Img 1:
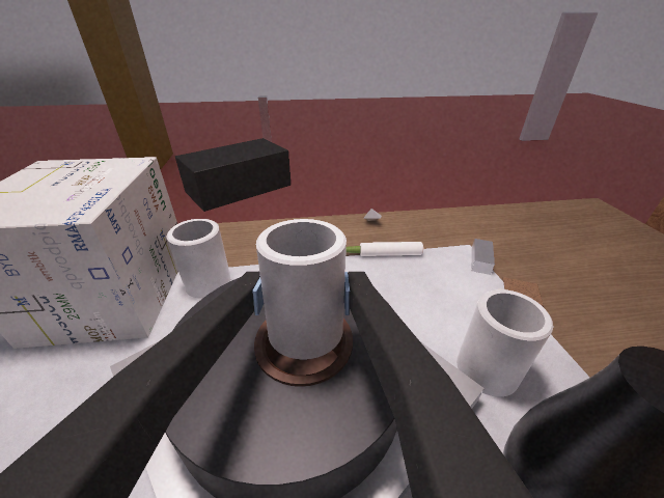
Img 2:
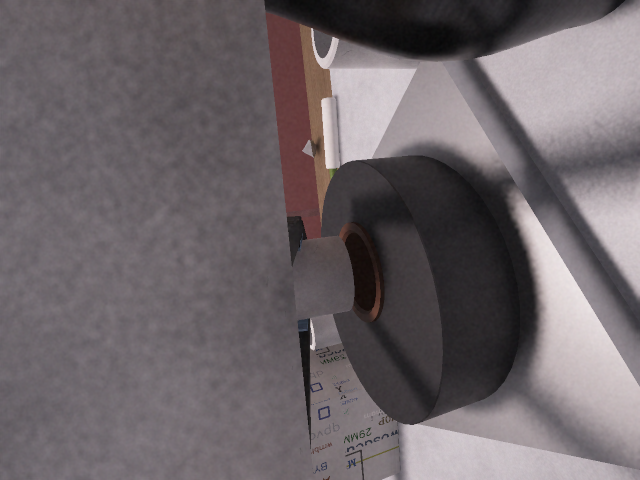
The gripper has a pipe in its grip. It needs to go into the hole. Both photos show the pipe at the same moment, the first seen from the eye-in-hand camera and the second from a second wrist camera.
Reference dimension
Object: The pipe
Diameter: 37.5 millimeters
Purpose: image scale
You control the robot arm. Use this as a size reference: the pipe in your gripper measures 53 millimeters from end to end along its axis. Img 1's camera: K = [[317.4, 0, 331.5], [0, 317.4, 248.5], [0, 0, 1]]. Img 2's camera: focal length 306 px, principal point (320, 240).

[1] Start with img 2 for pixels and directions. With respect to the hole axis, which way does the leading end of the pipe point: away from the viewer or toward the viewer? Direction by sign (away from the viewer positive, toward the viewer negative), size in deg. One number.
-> -3.5
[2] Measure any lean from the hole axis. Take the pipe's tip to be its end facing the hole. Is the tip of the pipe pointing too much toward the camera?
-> Yes
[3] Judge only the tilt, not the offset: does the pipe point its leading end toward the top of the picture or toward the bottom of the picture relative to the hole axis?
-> Down
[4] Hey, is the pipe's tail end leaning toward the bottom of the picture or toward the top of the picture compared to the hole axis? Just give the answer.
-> Up
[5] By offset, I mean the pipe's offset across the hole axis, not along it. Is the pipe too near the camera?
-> Yes
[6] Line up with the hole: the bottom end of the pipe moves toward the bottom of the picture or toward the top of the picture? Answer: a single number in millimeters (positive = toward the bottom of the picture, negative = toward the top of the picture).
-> 1.0
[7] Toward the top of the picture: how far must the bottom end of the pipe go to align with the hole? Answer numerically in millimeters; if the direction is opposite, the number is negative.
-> -1.0
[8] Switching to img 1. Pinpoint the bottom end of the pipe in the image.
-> (305, 329)
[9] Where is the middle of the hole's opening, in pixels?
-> (303, 338)
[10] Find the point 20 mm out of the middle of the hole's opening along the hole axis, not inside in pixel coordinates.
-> (302, 311)
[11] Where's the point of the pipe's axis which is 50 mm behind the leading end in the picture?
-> (301, 243)
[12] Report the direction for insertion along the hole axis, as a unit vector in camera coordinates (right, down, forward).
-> [0.00, 0.81, 0.58]
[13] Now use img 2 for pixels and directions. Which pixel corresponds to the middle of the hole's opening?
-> (355, 272)
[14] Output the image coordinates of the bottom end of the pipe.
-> (341, 272)
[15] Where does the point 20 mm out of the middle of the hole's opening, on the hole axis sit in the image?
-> (318, 279)
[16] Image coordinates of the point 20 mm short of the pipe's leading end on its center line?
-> (302, 279)
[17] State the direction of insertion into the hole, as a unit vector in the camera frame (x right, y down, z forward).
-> [0.95, -0.15, 0.28]
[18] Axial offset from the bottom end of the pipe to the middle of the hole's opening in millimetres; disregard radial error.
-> 8.1 mm
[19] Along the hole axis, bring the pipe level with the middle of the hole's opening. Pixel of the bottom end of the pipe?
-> (356, 270)
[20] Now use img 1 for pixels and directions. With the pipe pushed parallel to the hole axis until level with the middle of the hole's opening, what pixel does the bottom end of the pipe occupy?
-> (306, 339)
